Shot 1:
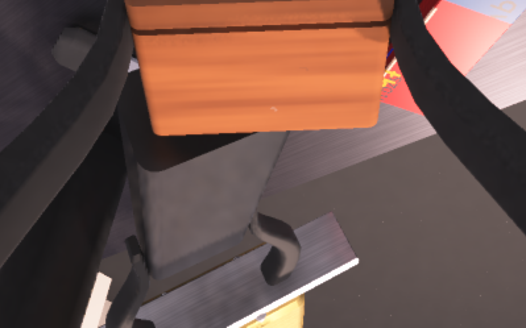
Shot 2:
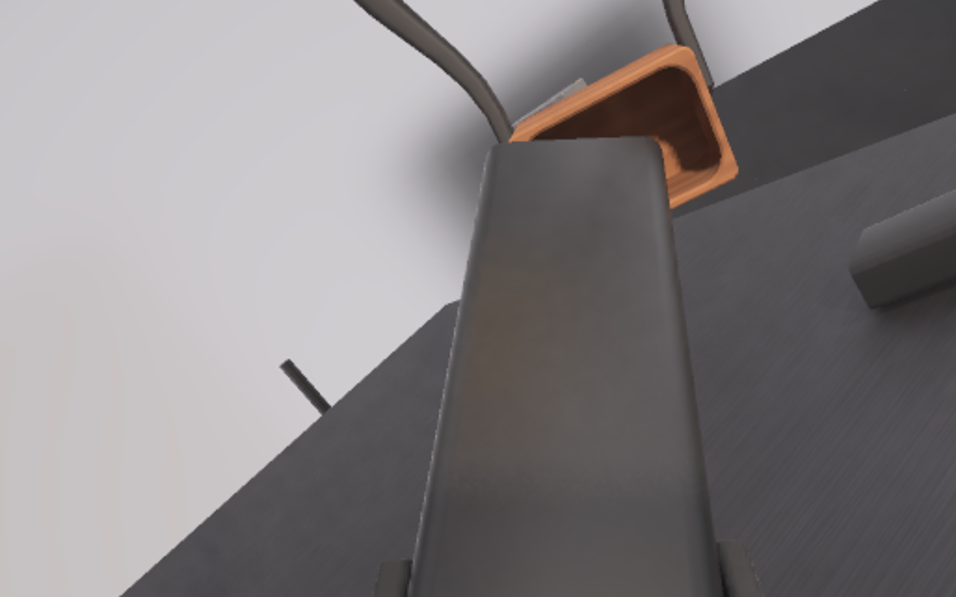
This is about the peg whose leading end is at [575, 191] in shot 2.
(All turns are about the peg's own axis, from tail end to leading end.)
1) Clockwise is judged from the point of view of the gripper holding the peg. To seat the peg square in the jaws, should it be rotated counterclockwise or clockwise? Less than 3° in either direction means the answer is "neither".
neither

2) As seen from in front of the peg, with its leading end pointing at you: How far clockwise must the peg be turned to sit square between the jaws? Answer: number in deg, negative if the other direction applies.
-1

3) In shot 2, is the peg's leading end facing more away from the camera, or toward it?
away
